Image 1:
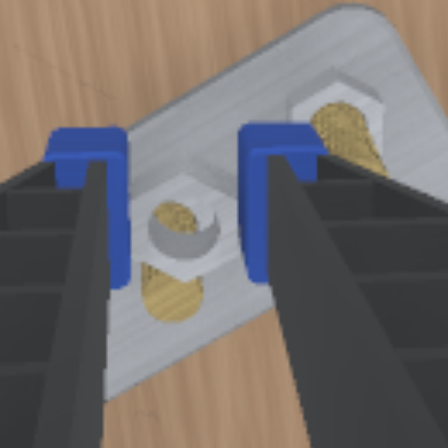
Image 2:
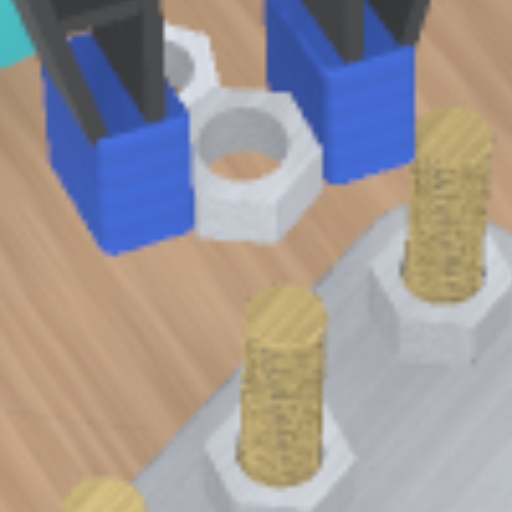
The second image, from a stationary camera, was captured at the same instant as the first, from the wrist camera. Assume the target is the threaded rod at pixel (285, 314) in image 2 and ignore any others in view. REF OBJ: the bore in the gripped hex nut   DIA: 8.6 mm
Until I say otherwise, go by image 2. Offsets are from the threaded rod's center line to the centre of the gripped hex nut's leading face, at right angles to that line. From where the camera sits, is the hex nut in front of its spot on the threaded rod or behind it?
behind
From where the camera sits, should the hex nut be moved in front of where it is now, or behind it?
in front
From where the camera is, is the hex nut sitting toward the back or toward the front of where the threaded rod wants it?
back
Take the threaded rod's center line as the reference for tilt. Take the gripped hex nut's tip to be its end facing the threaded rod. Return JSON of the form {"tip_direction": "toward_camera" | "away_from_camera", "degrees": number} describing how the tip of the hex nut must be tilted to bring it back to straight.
{"tip_direction": "toward_camera", "degrees": 5}
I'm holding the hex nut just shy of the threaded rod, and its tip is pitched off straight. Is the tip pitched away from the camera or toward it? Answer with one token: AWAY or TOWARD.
AWAY
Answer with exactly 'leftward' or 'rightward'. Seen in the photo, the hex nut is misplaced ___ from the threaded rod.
leftward
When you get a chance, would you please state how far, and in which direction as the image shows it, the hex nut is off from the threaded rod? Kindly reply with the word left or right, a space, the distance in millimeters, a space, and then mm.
left 4.2 mm
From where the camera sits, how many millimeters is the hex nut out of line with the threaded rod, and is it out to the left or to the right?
4.2 mm, to the left
